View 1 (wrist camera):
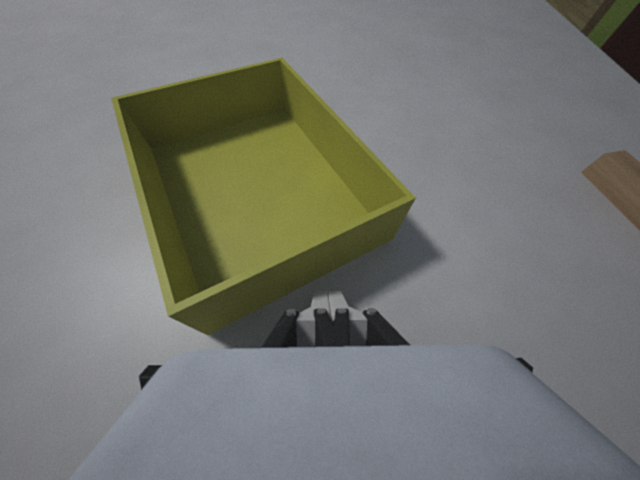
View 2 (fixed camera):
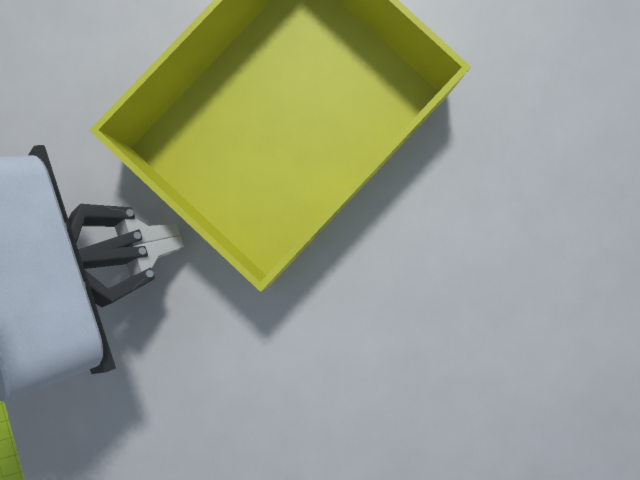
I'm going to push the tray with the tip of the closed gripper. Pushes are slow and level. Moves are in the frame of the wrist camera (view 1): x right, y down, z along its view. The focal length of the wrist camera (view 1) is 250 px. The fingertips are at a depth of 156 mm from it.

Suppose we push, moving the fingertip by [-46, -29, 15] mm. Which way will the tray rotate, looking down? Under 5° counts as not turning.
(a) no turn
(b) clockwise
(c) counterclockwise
b

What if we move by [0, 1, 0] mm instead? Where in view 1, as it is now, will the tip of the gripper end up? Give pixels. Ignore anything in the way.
[327, 305]

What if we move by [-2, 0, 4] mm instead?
[323, 302]

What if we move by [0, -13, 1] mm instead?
[327, 282]
